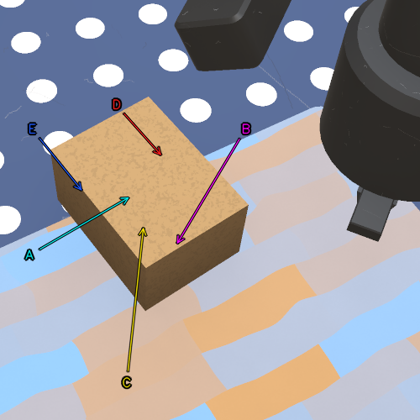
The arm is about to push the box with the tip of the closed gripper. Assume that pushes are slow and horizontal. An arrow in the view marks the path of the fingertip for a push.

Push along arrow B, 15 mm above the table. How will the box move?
It slides, and turns clockwise by about 45° (seen from above).
